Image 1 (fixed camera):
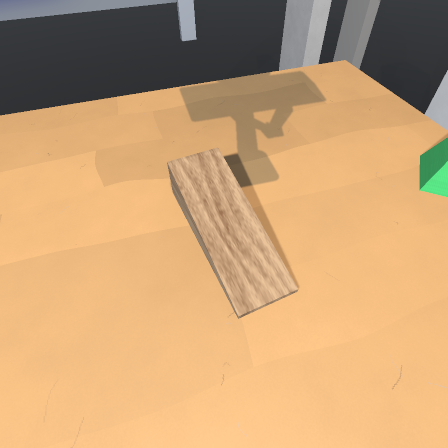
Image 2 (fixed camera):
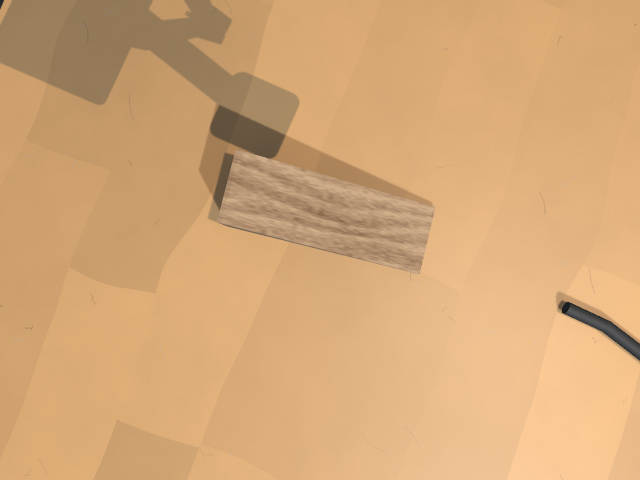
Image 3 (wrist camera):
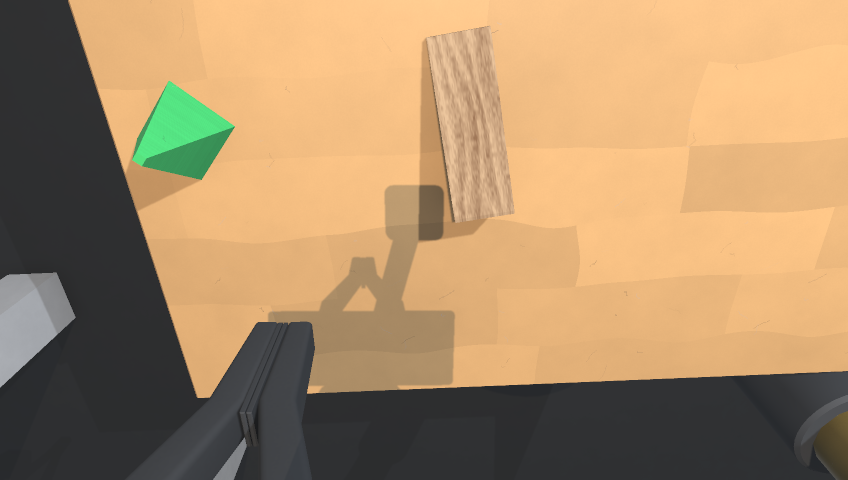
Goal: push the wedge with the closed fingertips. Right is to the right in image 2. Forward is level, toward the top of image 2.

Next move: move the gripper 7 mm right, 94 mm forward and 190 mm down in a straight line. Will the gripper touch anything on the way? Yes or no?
No
